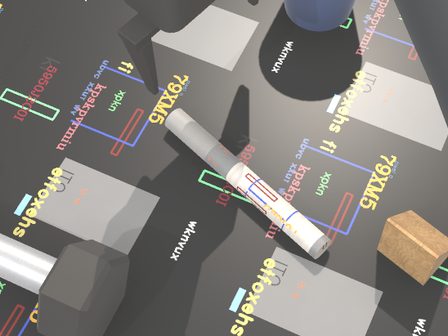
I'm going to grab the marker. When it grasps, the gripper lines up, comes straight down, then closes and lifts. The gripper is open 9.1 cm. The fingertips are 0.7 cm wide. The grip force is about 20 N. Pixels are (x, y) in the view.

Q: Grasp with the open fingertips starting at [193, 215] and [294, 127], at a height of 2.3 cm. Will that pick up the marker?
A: No
